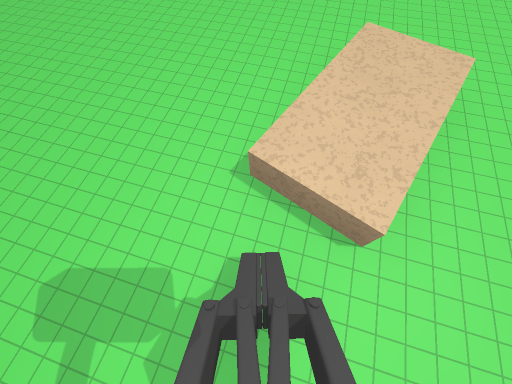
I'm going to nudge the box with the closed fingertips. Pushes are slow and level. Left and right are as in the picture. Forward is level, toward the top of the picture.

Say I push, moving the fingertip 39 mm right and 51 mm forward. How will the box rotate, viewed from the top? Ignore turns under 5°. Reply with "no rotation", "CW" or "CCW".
no rotation

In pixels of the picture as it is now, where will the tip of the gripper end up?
(316, 186)

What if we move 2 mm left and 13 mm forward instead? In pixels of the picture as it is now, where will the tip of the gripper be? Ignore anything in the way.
(256, 241)

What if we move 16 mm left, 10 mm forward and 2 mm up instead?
(233, 246)

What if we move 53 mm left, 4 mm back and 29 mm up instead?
(148, 265)

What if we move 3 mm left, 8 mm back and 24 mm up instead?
(255, 274)

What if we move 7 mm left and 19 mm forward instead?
(249, 231)

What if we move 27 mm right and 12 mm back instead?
(308, 286)
